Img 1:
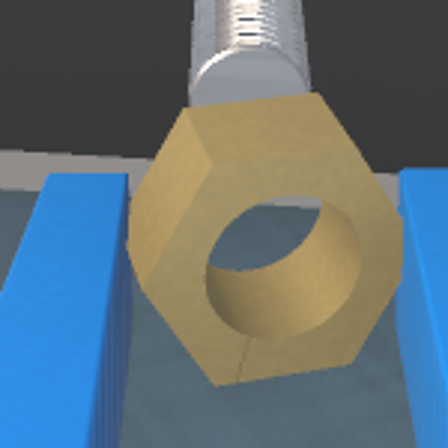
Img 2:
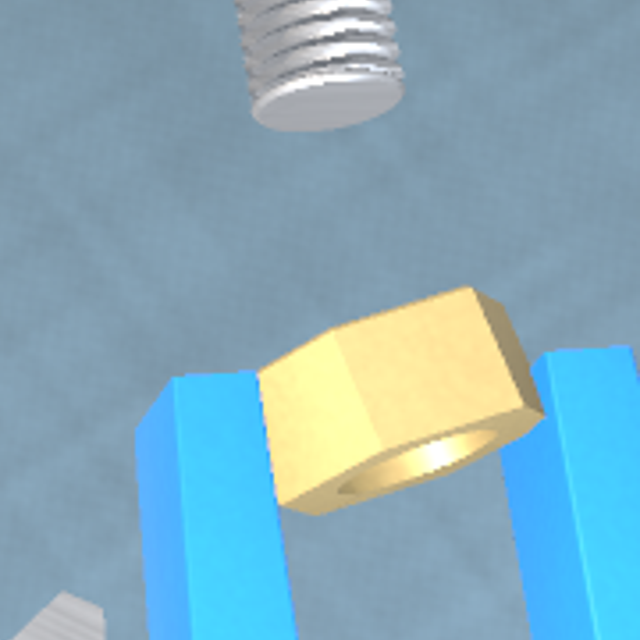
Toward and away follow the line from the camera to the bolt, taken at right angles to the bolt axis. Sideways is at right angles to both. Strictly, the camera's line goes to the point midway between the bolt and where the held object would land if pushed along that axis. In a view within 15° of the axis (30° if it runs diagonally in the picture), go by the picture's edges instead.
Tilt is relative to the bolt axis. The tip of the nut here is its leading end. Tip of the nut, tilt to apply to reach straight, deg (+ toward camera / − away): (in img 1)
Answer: -2°
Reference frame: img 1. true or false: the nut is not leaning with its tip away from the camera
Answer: true
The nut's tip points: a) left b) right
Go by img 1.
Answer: a
